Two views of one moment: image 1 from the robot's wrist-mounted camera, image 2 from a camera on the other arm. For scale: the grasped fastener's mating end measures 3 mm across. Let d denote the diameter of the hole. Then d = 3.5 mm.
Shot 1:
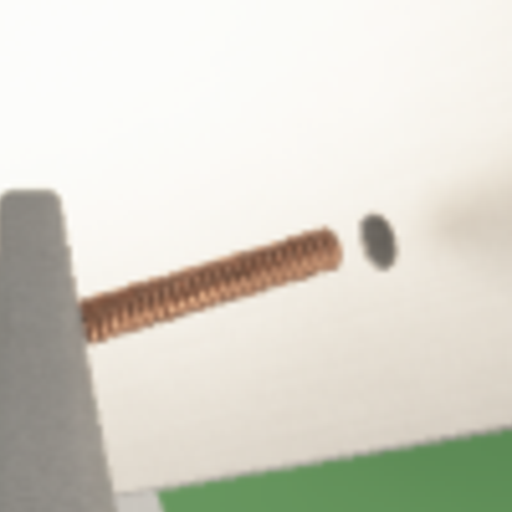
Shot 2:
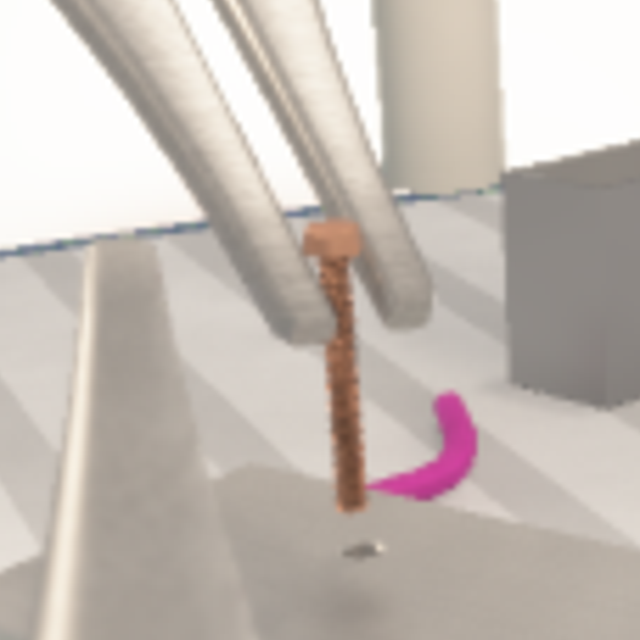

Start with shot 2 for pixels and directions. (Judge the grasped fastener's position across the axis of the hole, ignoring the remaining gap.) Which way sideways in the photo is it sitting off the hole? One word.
left
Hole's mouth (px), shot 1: x=377, y=241
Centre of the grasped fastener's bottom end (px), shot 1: x=330, y=248
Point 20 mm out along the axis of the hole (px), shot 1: x=114, y=321
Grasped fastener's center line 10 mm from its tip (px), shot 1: x=200, y=287
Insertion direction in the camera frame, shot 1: [0.84, -0.26, 0.47]
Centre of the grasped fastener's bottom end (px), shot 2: x=352, y=508
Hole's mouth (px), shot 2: x=362, y=549
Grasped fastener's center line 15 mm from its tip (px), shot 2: x=340, y=346
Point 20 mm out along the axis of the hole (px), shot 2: x=350, y=335
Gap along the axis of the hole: 4.0 mm
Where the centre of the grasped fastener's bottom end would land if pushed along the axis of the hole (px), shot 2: x=354, y=550
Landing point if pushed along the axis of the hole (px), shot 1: x=380, y=233
